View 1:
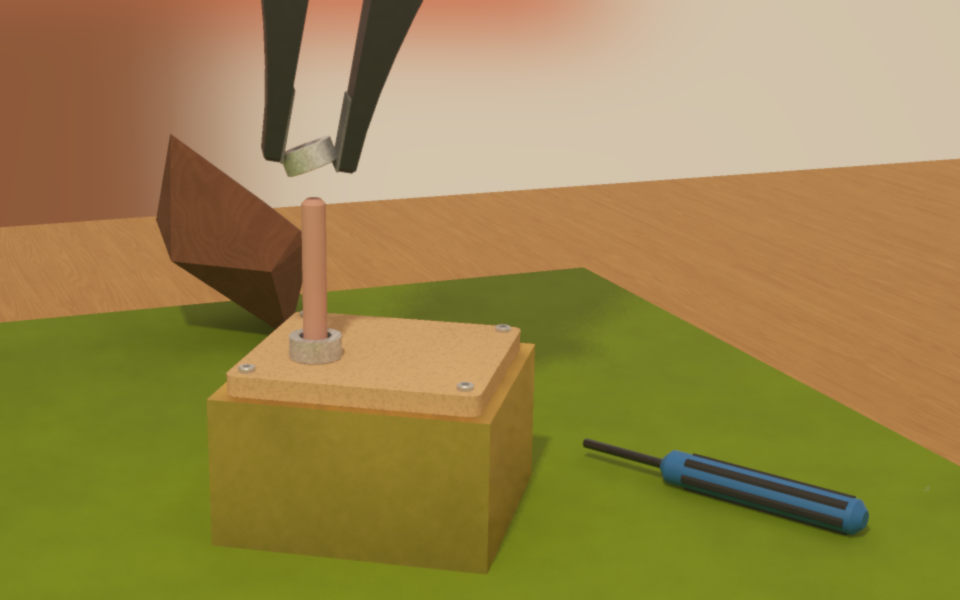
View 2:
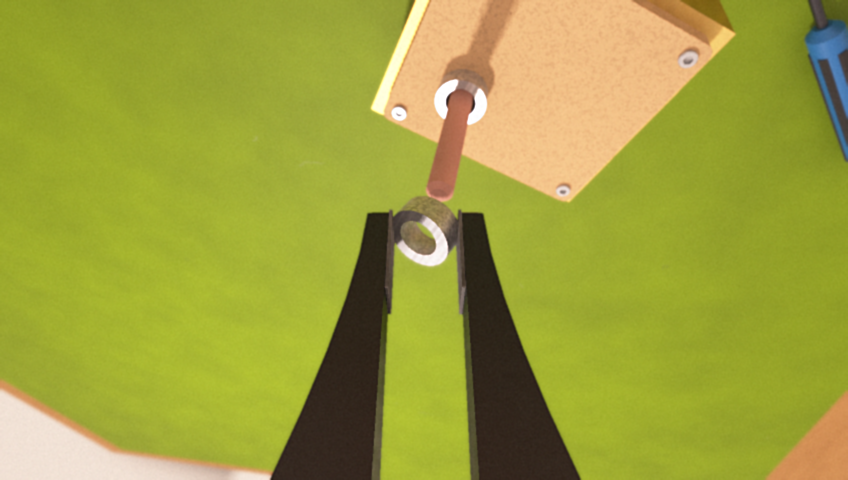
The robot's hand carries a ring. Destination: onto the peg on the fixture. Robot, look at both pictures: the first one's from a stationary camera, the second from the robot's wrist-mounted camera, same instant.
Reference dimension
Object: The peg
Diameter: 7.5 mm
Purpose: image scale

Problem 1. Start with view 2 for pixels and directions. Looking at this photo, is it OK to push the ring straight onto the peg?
No. Tilt the ring's tail end 20.9 degrees right and 4.0 degrees to the far side, pivoting on its leading end. Then slide it straight on.
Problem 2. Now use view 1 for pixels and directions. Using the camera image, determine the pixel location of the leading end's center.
x=313, y=167
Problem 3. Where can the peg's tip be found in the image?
x=313, y=198
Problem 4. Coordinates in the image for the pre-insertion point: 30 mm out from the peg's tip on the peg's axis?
x=312, y=99
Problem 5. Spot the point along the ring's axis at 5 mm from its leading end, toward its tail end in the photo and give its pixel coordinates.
x=307, y=151
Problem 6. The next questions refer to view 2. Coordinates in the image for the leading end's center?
x=432, y=222
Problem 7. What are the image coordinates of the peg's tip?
x=438, y=195
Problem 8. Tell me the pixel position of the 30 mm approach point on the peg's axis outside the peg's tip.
x=417, y=285
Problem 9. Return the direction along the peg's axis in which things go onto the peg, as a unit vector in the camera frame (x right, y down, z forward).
[0.18, -0.74, 0.64]
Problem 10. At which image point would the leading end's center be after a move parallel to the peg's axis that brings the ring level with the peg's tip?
x=438, y=196
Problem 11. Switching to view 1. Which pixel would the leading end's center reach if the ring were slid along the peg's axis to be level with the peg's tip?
x=313, y=199
